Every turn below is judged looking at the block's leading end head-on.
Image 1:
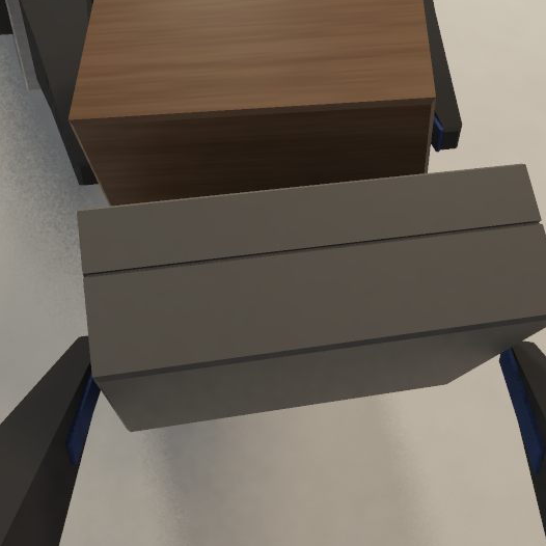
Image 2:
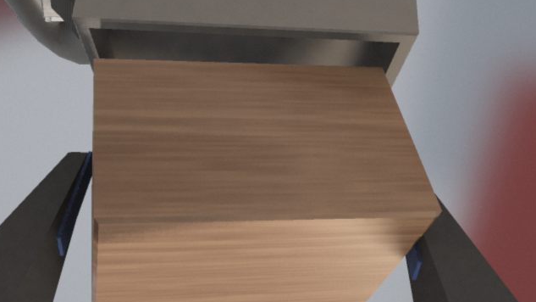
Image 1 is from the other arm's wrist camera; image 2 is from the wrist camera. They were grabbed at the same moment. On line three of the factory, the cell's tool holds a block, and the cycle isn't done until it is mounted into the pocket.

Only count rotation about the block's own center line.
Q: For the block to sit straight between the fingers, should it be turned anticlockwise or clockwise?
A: Clockwise
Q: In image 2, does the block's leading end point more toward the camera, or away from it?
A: Away
